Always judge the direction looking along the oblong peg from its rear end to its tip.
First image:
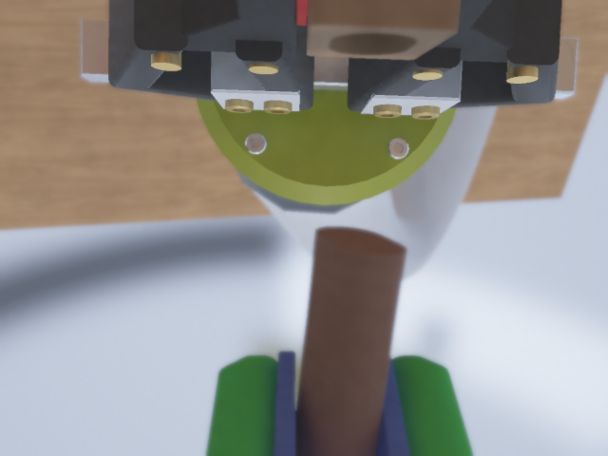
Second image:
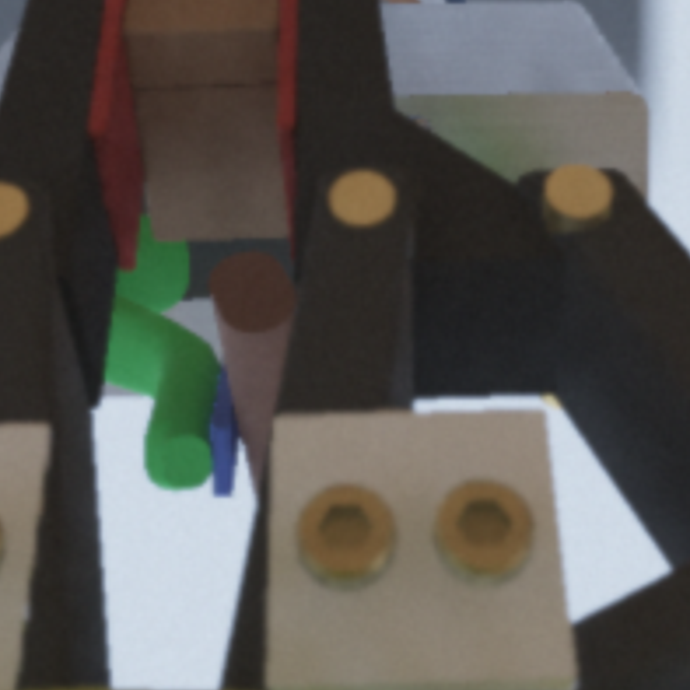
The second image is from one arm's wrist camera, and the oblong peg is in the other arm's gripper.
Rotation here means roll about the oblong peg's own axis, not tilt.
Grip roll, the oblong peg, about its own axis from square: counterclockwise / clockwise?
Clockwise
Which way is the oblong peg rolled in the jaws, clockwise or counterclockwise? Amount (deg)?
Clockwise, 22°
